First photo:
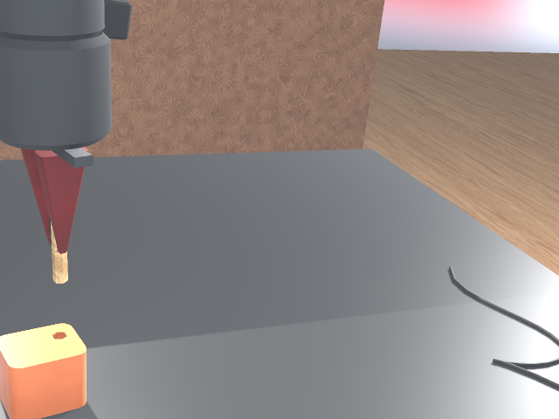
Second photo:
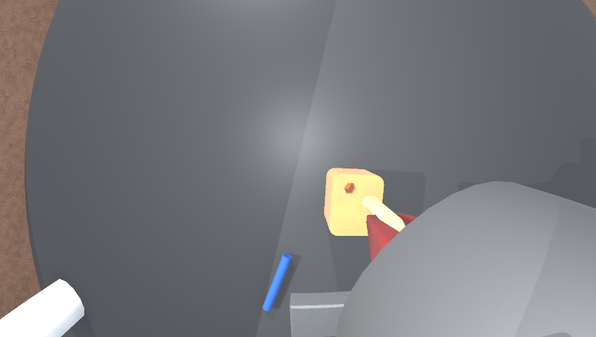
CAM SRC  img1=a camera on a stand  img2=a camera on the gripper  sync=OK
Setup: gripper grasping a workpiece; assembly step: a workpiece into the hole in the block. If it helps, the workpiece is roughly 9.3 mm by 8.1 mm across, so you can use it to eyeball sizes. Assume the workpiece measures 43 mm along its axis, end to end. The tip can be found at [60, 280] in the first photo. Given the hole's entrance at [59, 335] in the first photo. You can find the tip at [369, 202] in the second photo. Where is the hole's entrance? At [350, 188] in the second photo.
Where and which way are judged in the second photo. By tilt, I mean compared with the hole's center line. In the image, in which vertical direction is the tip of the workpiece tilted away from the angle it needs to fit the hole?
Up
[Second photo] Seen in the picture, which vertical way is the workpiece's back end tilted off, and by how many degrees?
Down, 2.4°
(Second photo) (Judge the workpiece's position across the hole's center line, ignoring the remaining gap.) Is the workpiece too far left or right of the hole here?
right
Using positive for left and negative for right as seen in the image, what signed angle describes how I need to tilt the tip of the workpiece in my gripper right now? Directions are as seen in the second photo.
-2.1°
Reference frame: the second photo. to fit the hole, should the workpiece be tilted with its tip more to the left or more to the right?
right
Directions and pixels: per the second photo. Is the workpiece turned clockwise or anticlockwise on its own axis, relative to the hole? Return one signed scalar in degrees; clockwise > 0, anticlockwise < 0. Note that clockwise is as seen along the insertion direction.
-4.1
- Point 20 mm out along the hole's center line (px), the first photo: [59, 308]
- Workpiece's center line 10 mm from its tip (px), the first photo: [60, 267]
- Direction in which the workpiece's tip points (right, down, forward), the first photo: [-0.08, 0.90, 0.43]
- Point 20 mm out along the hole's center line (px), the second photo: [356, 194]
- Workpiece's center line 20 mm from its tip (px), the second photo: [380, 212]
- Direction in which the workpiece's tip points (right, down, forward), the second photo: [-0.04, -0.16, 0.99]
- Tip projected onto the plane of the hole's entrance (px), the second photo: [354, 188]
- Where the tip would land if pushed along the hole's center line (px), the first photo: [61, 337]
